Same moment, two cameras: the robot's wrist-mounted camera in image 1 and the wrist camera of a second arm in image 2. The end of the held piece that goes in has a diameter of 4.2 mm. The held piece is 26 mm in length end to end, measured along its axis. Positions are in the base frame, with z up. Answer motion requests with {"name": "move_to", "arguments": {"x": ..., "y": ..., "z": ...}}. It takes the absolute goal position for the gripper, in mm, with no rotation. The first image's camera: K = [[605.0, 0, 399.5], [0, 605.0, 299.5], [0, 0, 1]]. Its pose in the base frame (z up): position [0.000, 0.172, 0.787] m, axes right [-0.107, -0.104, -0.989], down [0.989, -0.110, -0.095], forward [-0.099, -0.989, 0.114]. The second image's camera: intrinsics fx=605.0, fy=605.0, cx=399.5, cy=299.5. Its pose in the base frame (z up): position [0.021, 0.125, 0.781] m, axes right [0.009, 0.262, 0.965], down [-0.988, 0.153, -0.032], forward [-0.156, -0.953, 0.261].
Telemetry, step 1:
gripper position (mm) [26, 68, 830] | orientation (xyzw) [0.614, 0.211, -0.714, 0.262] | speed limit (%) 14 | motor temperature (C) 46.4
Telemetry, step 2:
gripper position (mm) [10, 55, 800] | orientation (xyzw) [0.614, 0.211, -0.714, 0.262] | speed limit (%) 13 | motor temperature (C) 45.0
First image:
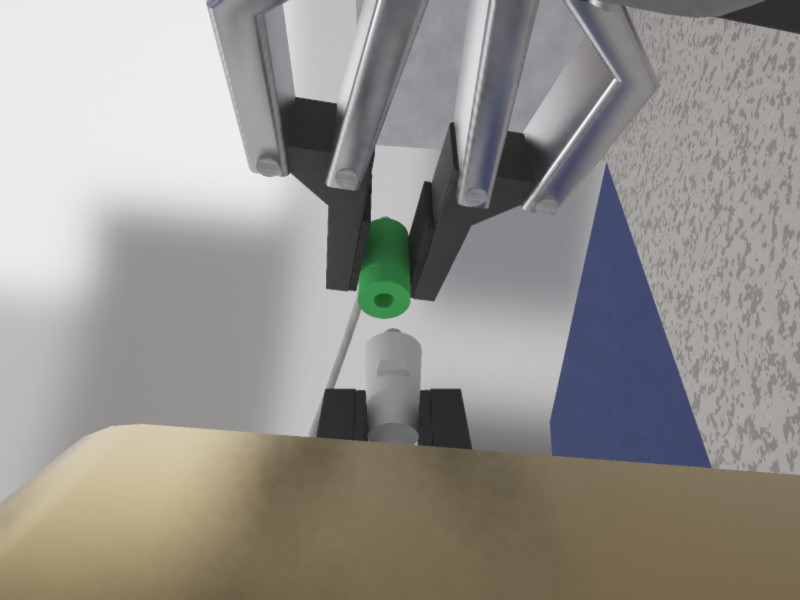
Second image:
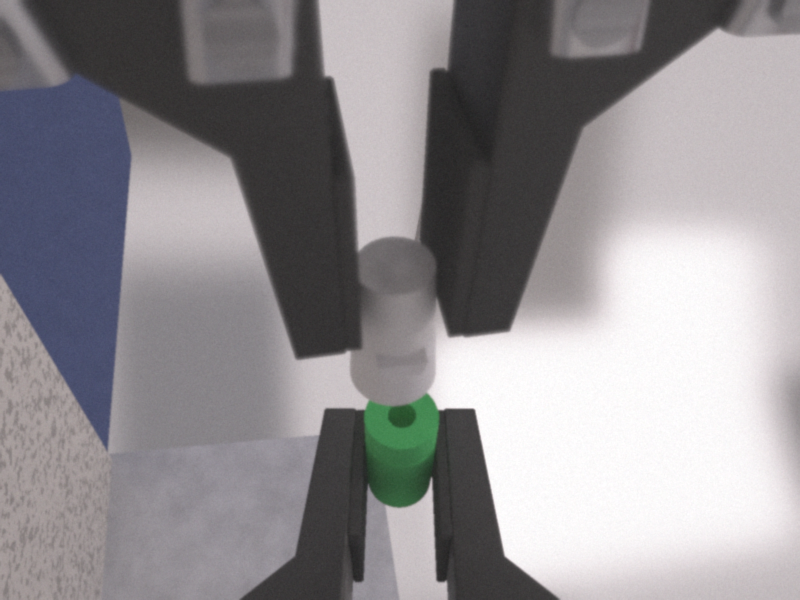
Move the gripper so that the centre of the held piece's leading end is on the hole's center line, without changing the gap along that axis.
{"name": "move_to", "arguments": {"x": 12, "y": 53, "z": 802}}
